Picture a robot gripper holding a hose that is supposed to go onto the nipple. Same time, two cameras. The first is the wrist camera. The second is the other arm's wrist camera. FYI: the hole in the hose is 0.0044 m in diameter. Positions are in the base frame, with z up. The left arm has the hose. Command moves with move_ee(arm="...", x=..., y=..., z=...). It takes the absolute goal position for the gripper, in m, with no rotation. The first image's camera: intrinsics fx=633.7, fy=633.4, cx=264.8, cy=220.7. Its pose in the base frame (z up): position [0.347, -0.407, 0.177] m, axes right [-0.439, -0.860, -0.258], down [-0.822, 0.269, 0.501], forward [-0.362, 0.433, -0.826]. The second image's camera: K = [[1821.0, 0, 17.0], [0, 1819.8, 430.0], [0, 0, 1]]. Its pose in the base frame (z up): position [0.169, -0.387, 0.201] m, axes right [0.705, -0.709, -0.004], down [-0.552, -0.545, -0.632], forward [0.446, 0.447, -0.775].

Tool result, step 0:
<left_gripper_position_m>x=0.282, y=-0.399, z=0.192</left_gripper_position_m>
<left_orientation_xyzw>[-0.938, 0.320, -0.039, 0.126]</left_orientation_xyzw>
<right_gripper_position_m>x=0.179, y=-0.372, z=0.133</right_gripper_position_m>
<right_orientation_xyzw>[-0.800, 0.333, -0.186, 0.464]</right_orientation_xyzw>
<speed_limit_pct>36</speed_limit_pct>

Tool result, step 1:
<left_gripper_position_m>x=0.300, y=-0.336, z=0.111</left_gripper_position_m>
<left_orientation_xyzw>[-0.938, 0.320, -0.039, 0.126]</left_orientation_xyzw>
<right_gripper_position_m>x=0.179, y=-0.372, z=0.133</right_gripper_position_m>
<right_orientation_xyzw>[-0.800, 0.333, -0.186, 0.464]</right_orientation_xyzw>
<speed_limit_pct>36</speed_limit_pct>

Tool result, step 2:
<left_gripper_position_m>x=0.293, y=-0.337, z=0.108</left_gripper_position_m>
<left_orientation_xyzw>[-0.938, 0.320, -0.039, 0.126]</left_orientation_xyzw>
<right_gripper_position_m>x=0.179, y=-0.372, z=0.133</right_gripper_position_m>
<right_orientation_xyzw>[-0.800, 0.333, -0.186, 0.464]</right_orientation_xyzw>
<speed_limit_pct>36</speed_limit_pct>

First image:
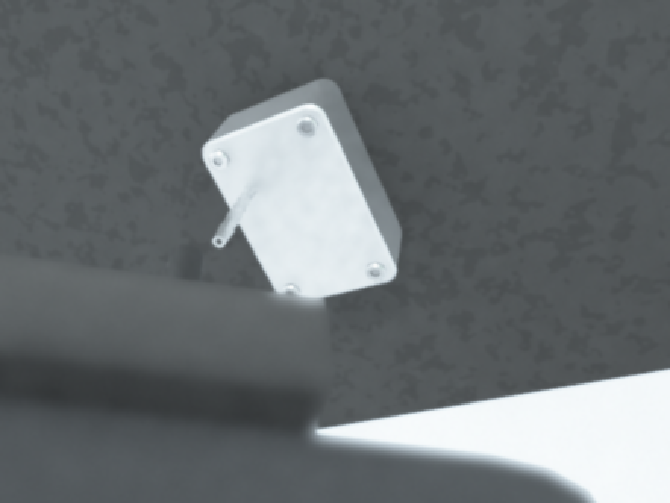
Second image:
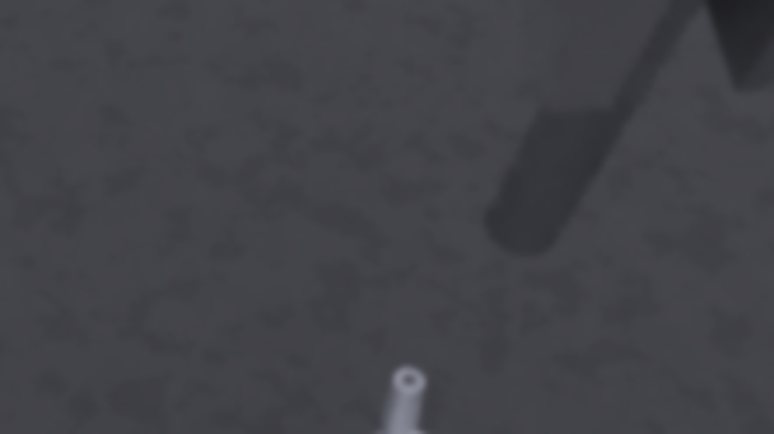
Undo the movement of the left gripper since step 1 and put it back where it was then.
move_ee(arm="left", x=0.300, y=-0.336, z=0.111)

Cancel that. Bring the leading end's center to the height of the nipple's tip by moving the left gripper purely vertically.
move_ee(arm="left", x=0.293, y=-0.337, z=0.087)
